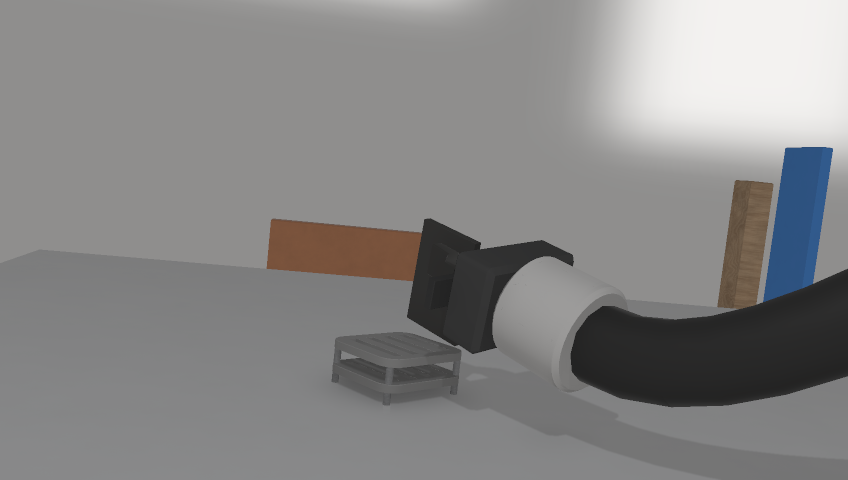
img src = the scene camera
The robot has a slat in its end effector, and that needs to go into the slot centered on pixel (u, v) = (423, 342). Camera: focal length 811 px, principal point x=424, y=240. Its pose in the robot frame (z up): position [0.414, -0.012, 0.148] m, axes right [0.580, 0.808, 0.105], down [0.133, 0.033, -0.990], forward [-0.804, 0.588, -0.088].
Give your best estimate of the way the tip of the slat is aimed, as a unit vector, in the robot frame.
[-0.24, 0.09, -0.97]
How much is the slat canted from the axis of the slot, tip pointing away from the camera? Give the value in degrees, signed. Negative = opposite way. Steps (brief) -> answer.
If it were straight, the slat would be seen about 79° from end-on
It's seen about 65° from end-on
Its back end leans 79 - 65 = 14° nearer to the camera, so its tip points further from the camera
Final answer: +14
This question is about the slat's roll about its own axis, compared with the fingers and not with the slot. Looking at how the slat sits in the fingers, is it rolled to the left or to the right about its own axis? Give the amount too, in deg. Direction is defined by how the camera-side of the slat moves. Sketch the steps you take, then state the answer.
Across its tip, its midline runs from x=409, y=316 to x=457, y=345
Square in the fingers, that would run from x=411, y=316 to x=455, y=346
So it's rolled about 4° to the right
Final answer: 4° right
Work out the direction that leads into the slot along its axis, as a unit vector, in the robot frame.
[0.00, 0.00, -1.00]
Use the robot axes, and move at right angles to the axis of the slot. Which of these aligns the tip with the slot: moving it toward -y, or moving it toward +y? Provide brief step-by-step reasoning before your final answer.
Move to the right ≈ -5.7 mm, along [0.61, 0.80, 0.00]
Move further from the camera ≈ -2.4 mm, along [-0.80, 0.61, 0.00]
y: -5.7 × 0.8 + -2.4 × 0.61 = -6.0 mm
Final answer: -y
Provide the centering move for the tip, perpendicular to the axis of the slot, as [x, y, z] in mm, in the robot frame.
[-1.5, -6.0, 0.0]
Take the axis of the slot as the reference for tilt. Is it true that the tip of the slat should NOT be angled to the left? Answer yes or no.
yes
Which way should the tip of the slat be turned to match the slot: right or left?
Right
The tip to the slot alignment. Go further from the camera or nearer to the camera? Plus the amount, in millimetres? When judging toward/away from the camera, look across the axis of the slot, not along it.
Unclear from this view: somewhere between 8.0 mm nearer and 7.0 mm further. A closer look or another angle would help.
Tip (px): x=432, y=330
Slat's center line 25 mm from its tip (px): x=438, y=300
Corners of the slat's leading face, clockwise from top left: x=406, y=317, x=412, y=315, x=460, y=344, x=454, y=346
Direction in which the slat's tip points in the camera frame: [-0.17, 0.93, 0.33]
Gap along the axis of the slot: 8.8 mm
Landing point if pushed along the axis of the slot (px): x=431, y=342
